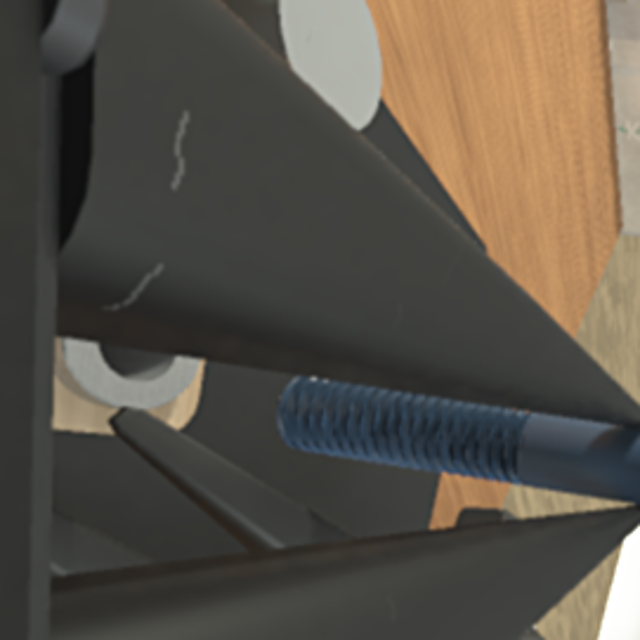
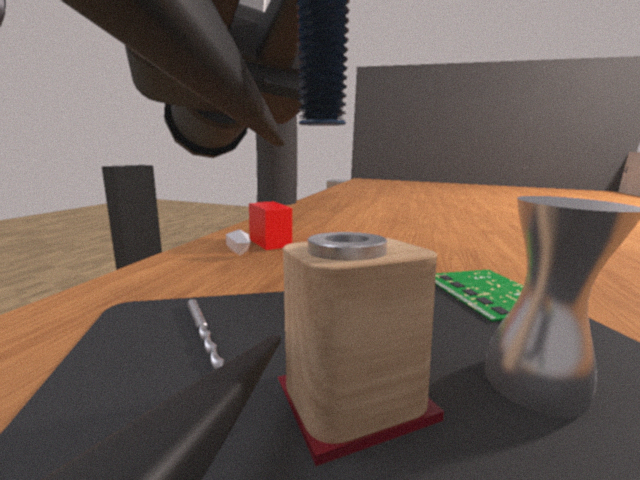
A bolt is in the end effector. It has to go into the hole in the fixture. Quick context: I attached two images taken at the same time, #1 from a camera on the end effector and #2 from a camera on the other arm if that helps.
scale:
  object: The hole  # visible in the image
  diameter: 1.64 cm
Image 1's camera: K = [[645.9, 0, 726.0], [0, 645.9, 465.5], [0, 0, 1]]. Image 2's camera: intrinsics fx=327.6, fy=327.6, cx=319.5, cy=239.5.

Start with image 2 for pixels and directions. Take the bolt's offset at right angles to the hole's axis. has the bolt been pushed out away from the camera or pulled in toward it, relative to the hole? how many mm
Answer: pulled in toward the camera, 6 mm
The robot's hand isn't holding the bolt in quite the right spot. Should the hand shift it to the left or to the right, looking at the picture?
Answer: It should shift it to the right.
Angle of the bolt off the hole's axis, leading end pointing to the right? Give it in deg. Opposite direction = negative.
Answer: -0.6
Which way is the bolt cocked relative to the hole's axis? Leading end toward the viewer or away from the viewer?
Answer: away
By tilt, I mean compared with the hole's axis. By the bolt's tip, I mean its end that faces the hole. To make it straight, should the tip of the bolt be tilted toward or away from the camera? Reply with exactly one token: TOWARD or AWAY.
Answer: TOWARD
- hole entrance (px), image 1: [140, 343]
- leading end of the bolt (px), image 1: [301, 411]
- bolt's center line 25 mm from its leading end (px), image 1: [420, 431]
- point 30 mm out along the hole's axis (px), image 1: [267, 357]
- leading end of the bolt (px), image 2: [322, 125]
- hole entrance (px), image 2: [347, 238]
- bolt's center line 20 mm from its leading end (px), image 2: [322, 56]
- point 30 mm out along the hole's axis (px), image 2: [348, 152]
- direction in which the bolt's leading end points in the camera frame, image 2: [0.00, 0.96, 0.29]
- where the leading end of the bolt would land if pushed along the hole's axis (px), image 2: [322, 241]
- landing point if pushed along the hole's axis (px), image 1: [139, 391]
